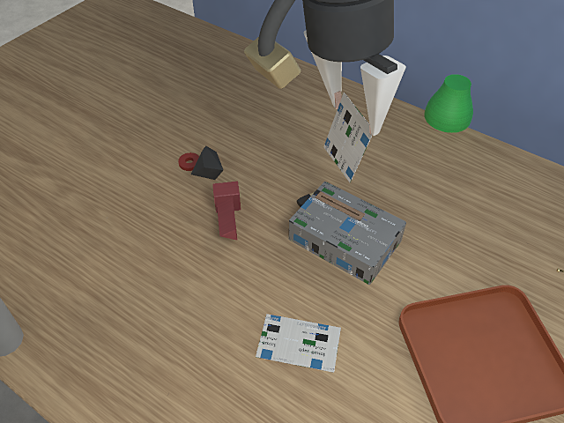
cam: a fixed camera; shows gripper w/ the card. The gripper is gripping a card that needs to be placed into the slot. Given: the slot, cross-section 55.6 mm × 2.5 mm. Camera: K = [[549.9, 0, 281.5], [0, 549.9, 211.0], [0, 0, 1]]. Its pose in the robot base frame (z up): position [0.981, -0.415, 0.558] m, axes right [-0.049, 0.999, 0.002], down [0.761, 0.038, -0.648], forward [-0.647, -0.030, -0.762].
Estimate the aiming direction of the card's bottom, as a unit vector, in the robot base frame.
[-0.11, -0.18, -0.98]
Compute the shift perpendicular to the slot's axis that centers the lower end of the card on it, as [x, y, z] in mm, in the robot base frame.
[-16.9, 10.9, 0.0]
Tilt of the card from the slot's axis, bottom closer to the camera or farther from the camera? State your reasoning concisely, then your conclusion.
If it were straight, the card would be seen about 46° from end-on
It's seen about 41° from end-on
Its top leans 46 - 41 = 5° closer to the camera, so its bottom points farther from the camera
So: farther
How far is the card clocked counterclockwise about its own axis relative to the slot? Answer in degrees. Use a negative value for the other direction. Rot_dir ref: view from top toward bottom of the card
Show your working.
Across its bottom, its midline runs from (324, 147) to (349, 181)
Matched to the slot, that would run from (318, 152) to (355, 177)
So it's rolled about 24° clockwise
So: -24
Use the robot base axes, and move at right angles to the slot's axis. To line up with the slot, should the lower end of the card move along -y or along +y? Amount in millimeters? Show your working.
Move right ≈ 9.2 mm, along [0.10, 0.99, 0.00]
Move farther from the camera ≈ 17.9 mm, along [-0.99, 0.10, 0.00]
y: 9.2 × 0.99 + 17.9 × 0.1 = 10.9 mm
So: +y, 10.9 mm
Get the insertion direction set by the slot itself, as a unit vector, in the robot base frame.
[0.00, 0.00, -1.00]
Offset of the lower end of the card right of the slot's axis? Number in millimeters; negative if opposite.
-9.2
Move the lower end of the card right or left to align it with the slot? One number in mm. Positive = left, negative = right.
-9.2
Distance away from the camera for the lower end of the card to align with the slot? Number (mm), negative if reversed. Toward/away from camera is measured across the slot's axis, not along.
17.9
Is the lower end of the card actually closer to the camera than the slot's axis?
yes
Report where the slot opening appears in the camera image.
(339, 205)
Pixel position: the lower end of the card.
(336, 164)
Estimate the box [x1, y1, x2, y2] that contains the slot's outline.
[320, 195, 359, 215]
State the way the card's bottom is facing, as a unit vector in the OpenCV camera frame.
[-0.17, 0.54, 0.82]
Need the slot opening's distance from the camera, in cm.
69.2 cm
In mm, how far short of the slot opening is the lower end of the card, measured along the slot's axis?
87.9 mm
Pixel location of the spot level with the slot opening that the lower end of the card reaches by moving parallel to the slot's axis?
(331, 215)
